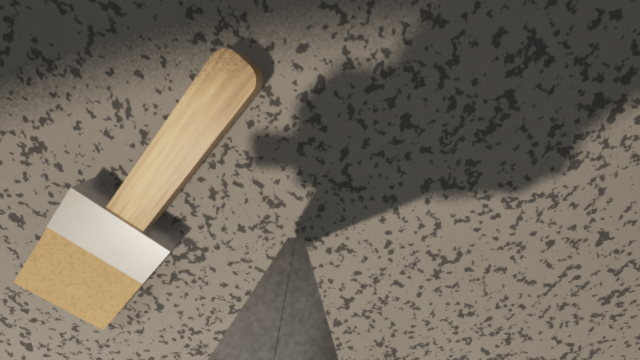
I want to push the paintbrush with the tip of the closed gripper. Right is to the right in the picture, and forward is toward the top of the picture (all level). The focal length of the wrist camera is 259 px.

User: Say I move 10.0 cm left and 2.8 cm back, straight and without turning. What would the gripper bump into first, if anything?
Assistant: The paintbrush
